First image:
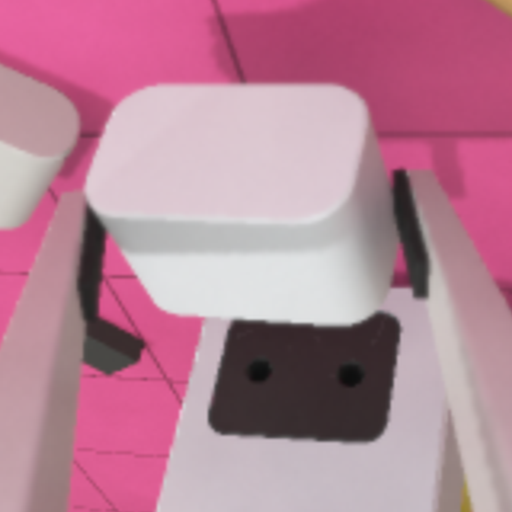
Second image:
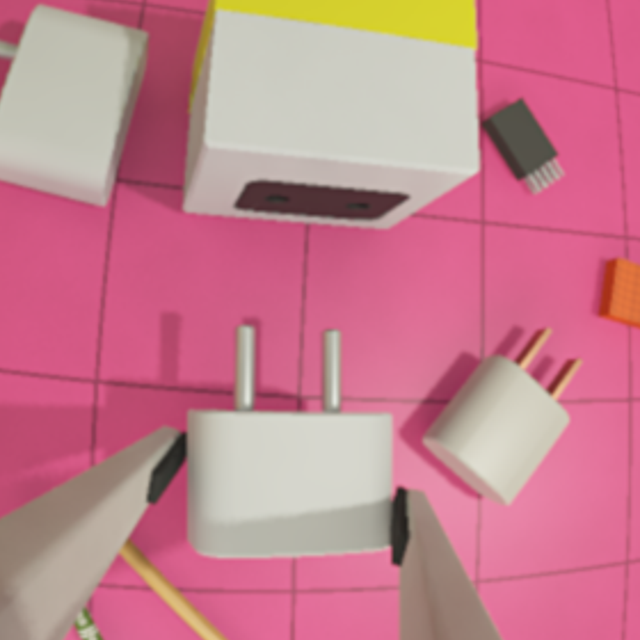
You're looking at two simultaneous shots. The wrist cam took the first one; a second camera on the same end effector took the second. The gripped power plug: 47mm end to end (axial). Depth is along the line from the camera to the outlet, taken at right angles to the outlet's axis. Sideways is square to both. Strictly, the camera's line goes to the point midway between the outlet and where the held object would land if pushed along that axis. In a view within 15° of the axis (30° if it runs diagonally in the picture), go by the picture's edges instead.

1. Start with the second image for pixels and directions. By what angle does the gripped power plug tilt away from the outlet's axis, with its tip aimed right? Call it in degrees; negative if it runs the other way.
-0.6
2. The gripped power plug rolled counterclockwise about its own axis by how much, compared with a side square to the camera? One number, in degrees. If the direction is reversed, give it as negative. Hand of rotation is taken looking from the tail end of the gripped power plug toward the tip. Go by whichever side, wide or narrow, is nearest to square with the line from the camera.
-14.1
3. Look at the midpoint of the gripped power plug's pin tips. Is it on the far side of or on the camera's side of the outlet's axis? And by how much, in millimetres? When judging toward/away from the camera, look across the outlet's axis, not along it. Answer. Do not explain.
4.7 mm to the camera's side
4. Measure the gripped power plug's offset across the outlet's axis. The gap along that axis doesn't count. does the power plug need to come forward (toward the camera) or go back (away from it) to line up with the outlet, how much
back, 4.7 mm
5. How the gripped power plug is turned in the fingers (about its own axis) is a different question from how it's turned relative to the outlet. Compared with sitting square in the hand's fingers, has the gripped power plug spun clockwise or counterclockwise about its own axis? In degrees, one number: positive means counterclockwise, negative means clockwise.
-16.8
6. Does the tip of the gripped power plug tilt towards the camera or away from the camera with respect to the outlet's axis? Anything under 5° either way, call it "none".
none
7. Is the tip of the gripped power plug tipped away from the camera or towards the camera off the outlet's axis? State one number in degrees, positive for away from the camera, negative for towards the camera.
1.2
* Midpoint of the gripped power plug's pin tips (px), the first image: (300, 310)
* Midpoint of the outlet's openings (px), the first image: (304, 371)
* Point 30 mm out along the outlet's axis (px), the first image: (266, 290)
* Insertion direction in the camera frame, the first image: [0.24, 0.58, 0.78]
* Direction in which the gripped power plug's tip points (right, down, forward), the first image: [0.25, 0.56, 0.79]
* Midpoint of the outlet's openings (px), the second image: (318, 202)
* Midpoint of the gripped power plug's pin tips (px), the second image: (288, 328)
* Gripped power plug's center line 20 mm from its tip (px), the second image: (288, 421)
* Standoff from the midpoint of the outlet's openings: 29.0 mm
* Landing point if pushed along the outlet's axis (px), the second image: (292, 196)
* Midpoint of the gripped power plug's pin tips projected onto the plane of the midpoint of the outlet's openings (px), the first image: (334, 388)
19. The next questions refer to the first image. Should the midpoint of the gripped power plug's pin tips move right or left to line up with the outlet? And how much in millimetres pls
4.0 mm left
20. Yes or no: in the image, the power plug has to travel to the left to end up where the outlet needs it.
Yes
